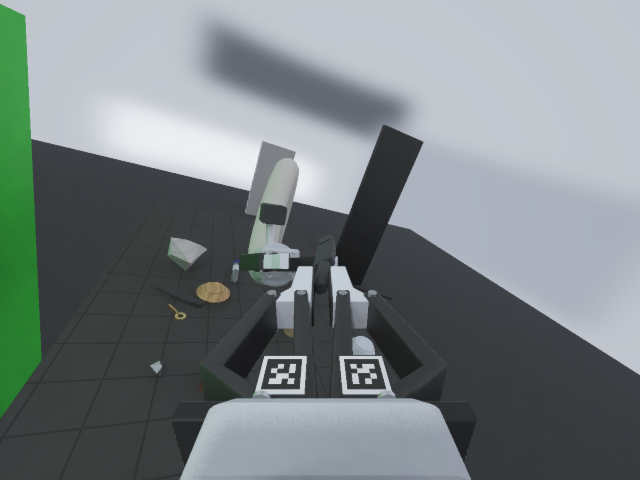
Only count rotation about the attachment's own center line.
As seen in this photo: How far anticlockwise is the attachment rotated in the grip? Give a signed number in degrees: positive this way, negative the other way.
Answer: 28

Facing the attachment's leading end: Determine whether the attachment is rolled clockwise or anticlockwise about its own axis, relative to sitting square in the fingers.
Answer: Clockwise
